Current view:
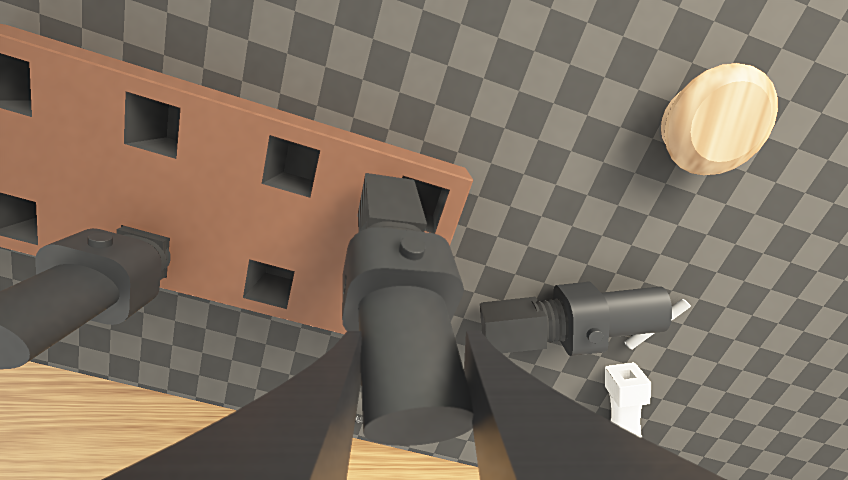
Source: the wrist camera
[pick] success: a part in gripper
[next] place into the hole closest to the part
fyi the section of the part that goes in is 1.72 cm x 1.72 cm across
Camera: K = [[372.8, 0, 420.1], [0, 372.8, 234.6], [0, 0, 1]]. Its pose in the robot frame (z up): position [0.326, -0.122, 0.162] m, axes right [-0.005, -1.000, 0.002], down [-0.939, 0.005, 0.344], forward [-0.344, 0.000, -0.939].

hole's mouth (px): [419, 205]
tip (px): [385, 196]
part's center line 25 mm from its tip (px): [392, 239]
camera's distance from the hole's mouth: 14.1 cm
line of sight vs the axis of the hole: 16 deg
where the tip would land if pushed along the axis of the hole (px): [386, 192]

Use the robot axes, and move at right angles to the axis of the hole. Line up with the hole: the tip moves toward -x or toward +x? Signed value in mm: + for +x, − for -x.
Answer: -5.0

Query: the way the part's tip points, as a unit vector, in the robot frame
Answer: [0.31, 0.16, -0.94]

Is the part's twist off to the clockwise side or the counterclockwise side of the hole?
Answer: counterclockwise

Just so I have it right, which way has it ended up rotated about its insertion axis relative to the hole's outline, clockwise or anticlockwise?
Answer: Anticlockwise

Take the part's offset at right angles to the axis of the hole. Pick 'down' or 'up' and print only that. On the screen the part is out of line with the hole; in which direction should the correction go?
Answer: down

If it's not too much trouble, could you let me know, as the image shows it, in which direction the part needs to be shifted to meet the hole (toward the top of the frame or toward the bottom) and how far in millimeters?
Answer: Toward the bottom of the frame, 5.0 mm

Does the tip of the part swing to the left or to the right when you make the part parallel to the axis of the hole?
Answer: right

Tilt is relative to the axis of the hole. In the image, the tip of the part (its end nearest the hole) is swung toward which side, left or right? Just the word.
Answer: left

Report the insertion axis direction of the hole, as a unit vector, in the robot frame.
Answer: [0.00, 0.00, -1.00]

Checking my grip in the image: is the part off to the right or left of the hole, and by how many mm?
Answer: Left, 12.3 mm

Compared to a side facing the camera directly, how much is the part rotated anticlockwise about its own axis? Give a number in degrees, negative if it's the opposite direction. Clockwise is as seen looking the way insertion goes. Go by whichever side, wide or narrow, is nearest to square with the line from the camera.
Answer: -19

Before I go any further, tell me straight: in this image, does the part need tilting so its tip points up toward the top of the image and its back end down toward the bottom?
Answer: No

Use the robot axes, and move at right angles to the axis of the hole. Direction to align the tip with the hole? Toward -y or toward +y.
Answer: -y

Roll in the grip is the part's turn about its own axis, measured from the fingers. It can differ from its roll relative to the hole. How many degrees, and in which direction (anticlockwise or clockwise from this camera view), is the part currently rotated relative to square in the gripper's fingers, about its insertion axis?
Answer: 14°, clockwise

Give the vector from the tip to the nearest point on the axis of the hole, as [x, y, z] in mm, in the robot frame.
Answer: [-5.0, -12.3, 0.0]
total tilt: 21 deg
